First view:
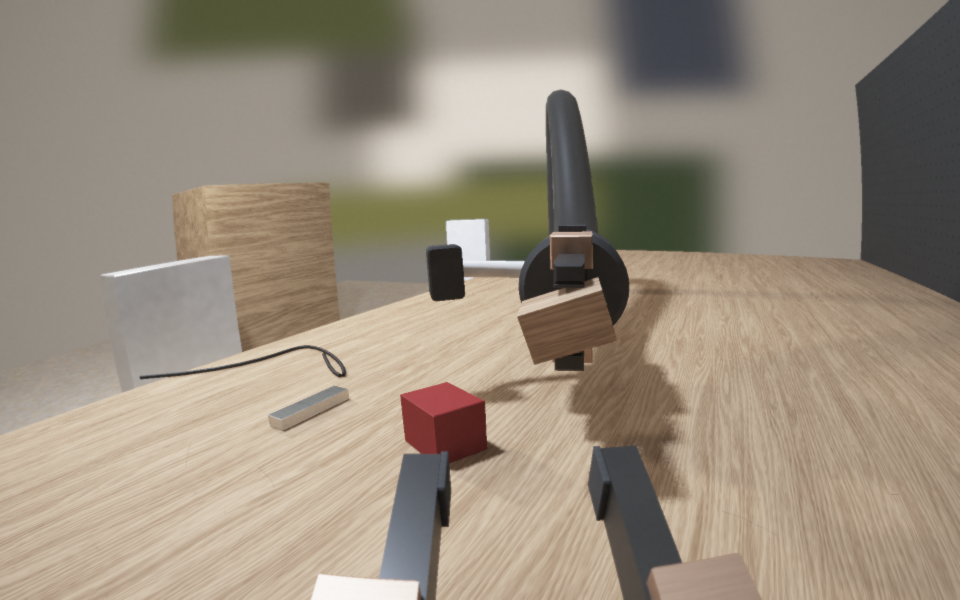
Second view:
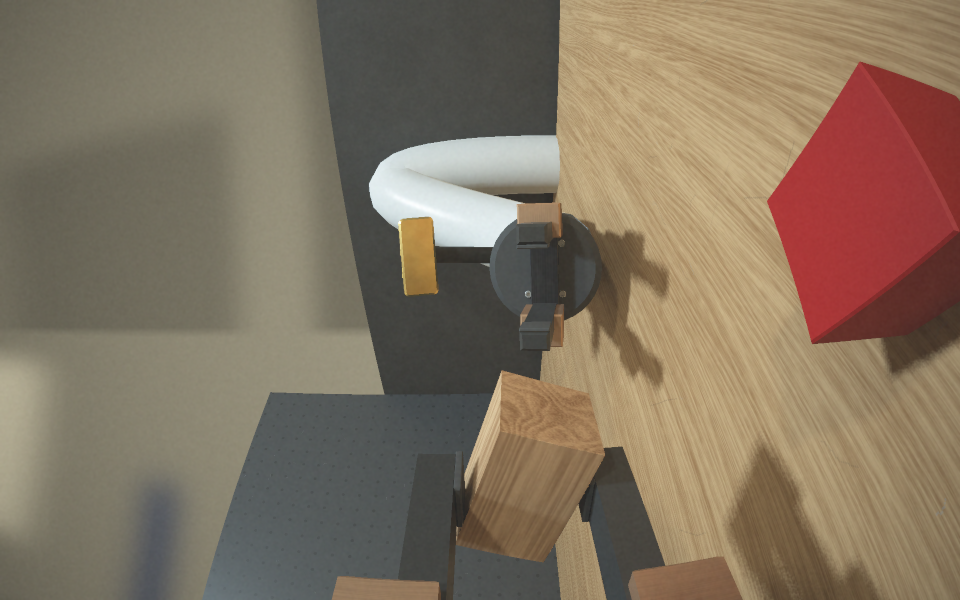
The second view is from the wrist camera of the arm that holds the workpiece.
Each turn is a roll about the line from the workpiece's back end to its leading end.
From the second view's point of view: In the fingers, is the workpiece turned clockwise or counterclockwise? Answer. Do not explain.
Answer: clockwise
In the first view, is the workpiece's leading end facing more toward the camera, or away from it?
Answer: toward
